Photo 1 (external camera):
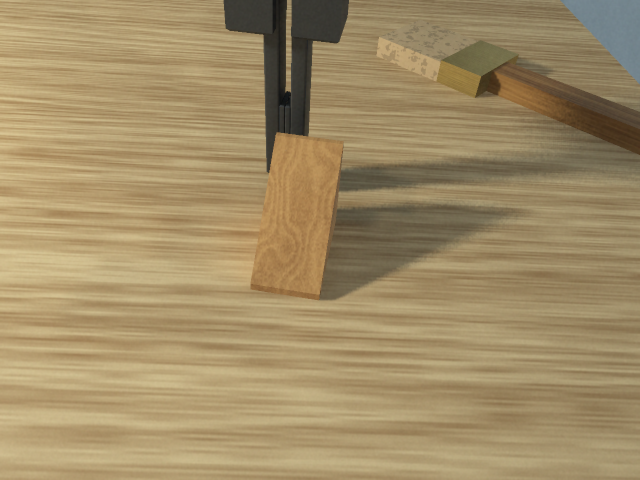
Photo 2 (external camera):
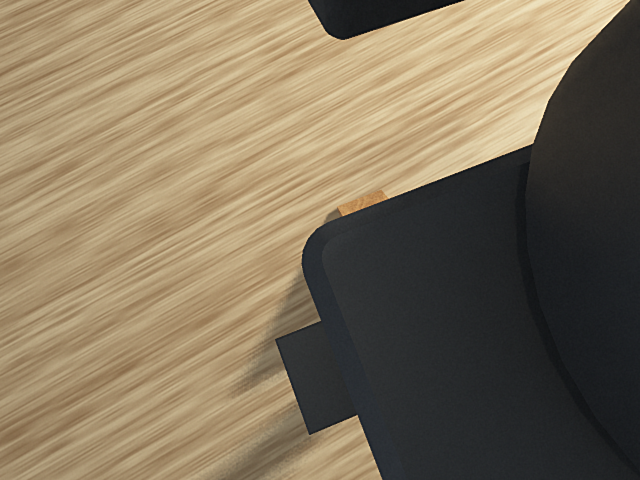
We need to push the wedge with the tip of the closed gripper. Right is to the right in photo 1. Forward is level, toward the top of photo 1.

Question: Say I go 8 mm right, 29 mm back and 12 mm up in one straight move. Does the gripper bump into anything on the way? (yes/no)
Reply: yes
